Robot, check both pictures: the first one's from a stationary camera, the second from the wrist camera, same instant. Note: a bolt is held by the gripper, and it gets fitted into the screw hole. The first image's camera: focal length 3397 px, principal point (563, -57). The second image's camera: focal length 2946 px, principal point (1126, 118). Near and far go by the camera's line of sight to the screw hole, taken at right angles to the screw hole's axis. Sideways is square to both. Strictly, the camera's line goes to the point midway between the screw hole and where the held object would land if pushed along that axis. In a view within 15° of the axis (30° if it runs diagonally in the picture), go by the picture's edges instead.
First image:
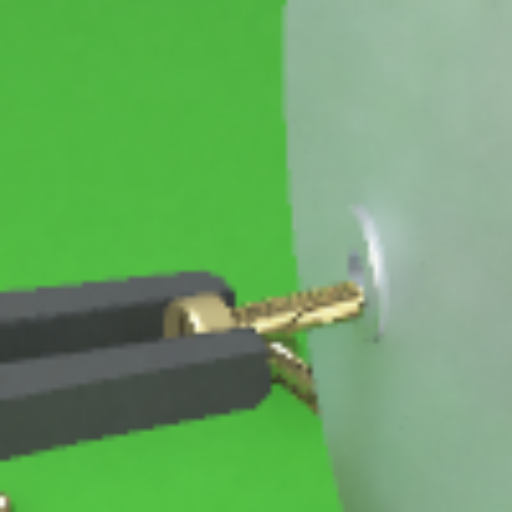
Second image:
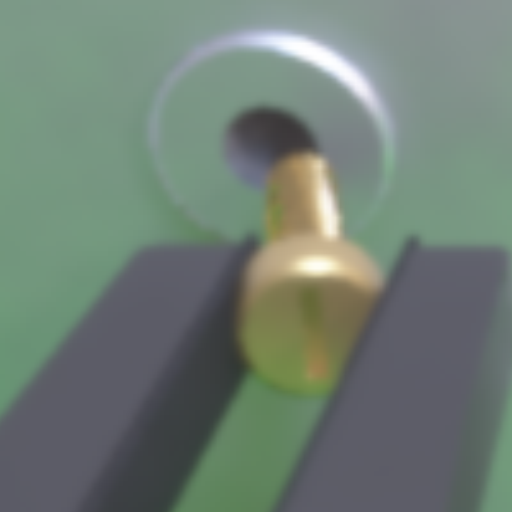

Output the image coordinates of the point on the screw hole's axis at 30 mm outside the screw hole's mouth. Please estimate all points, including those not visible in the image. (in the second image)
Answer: (99, 421)

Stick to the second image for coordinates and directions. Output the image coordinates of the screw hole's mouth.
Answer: (270, 149)

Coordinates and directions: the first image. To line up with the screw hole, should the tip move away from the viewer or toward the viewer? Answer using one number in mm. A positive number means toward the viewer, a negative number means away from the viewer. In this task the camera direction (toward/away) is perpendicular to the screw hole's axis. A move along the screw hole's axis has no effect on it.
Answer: -0.6

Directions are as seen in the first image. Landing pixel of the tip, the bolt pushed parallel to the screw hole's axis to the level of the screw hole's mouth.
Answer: (361, 298)

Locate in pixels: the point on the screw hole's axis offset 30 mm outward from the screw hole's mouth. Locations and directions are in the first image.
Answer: (63, 315)

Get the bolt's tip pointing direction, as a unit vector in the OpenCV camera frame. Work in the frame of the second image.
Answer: [-0.28, -0.34, 0.90]

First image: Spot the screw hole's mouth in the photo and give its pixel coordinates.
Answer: (356, 274)

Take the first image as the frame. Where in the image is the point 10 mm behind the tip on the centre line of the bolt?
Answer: (271, 318)

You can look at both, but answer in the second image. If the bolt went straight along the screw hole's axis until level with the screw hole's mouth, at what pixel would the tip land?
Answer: (304, 181)

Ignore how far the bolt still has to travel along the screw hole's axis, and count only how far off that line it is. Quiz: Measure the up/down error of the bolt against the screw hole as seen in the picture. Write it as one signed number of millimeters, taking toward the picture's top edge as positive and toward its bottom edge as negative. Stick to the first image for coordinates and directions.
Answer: -2.5 mm

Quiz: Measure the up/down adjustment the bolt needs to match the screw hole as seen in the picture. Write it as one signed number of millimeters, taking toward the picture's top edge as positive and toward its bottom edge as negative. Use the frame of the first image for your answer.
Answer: +2.5 mm

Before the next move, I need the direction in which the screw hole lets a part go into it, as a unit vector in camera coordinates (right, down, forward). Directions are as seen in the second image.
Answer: [0.01, -0.42, 0.91]

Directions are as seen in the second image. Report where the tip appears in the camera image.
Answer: (301, 186)

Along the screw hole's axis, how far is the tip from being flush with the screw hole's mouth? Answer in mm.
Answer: 0.7 mm

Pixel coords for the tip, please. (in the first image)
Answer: (354, 299)

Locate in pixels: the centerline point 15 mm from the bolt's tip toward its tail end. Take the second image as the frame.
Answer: (310, 290)

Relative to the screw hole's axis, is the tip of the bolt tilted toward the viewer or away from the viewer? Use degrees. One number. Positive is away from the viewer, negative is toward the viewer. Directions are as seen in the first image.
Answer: 17

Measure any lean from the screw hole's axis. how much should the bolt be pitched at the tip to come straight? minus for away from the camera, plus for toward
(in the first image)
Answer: +17°

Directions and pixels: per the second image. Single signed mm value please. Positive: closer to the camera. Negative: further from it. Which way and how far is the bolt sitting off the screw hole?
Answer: -0.7

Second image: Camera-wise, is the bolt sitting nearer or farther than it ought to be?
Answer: farther

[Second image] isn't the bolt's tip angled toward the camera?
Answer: no

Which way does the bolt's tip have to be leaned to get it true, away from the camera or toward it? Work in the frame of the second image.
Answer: Toward
